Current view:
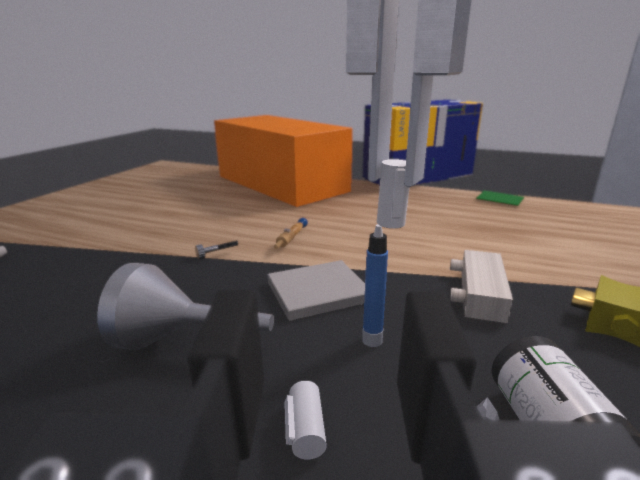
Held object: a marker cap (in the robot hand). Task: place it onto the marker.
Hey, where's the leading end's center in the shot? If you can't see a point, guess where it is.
(390, 223)
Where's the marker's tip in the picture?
(378, 225)
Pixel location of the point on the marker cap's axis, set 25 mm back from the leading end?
(396, 173)
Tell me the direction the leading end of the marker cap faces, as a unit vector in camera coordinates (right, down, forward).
[-0.03, 0.92, 0.40]
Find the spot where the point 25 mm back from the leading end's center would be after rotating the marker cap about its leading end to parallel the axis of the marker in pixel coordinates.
(394, 173)
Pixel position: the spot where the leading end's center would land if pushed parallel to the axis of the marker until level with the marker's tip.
(390, 230)
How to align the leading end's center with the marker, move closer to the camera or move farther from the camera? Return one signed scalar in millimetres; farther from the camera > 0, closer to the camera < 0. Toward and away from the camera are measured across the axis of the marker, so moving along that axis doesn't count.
5.2
